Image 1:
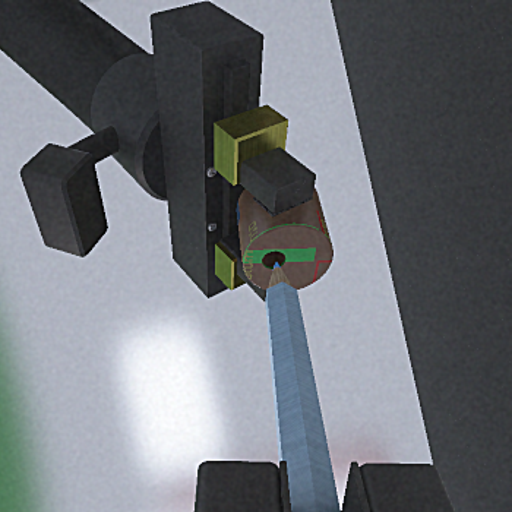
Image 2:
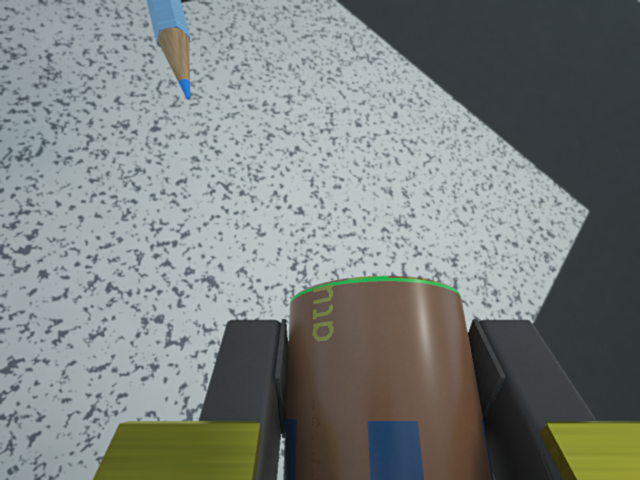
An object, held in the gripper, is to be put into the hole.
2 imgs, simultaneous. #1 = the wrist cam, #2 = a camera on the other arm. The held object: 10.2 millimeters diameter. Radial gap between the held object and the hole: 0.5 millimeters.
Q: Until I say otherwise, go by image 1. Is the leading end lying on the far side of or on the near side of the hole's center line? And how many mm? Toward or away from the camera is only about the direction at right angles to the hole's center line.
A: Near side, 49.9 mm
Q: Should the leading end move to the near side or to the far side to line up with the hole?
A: Far side
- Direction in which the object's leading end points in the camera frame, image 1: [0.01, -0.57, 0.82]
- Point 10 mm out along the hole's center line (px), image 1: [276, 275]
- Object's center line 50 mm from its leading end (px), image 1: [288, 351]
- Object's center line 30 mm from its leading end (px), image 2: [169, 24]
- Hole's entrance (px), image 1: [273, 260]
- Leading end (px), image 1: [276, 263]
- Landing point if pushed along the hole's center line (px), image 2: [148, 281]
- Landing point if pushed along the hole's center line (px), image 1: [259, 167]
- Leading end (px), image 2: [188, 98]
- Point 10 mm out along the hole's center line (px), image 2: [369, 256]
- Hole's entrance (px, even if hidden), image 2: [371, 294]
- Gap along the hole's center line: 53.4 mm
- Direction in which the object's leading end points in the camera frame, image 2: [0.32, 0.89, -0.33]
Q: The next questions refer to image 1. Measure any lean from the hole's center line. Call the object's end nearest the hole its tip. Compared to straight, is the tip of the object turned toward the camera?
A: No
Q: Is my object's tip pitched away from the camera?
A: Yes.
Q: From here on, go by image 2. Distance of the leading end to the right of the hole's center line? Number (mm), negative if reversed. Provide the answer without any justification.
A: -49.8
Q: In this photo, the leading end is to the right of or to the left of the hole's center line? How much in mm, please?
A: Left, 49.8 mm
